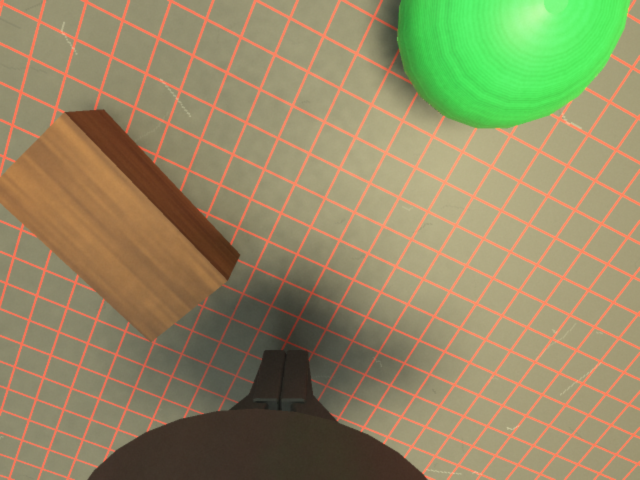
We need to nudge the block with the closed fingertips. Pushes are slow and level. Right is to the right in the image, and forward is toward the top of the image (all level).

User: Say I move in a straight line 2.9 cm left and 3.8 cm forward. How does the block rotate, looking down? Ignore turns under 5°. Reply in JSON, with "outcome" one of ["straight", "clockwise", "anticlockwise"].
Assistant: {"outcome": "straight"}

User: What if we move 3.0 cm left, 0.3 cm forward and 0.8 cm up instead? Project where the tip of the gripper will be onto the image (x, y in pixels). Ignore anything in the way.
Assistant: (187, 382)

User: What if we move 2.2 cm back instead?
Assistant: (287, 428)
